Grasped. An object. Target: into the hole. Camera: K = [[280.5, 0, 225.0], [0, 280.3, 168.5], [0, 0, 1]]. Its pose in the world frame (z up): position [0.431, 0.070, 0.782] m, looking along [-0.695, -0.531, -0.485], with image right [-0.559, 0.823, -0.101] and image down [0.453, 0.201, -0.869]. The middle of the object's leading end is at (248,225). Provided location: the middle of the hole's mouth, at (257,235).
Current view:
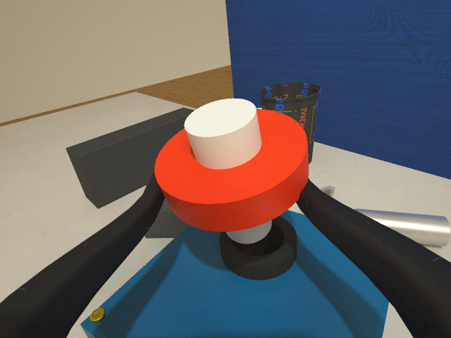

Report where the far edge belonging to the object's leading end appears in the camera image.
(247,208)
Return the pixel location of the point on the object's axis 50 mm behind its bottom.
(223,130)
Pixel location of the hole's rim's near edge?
(259,255)
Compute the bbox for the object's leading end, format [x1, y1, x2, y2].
[226, 208, 270, 243]
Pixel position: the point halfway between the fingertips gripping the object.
(225,168)
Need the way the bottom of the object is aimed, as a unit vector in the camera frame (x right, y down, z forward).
[0.22, 0.76, 0.61]
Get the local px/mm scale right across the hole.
2.2
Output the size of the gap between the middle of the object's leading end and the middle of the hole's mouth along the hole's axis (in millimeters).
6.6 mm
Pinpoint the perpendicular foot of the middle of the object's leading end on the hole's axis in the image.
(256,224)
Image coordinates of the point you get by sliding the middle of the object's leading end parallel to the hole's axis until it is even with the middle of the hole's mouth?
(249,236)
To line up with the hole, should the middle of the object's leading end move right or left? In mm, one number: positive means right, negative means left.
+3.7
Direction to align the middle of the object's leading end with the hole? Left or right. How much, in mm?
right, 3.7 mm
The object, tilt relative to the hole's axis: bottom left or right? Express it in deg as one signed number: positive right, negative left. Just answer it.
+6.5
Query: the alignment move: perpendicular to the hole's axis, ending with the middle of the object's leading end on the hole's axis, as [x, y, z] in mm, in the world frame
[-1.9, 3.2, 0.0]
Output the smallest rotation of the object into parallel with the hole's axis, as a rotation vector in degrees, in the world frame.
[0, -12, 0]
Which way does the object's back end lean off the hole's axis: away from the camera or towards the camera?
towards
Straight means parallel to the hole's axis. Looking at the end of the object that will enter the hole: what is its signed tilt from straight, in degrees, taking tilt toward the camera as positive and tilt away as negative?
-9.9°
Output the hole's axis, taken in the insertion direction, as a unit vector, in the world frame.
[0.00, 0.00, -1.00]
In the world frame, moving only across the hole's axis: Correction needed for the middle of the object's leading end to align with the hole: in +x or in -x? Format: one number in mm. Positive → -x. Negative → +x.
+1.9
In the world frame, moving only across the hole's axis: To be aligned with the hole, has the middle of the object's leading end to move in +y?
yes
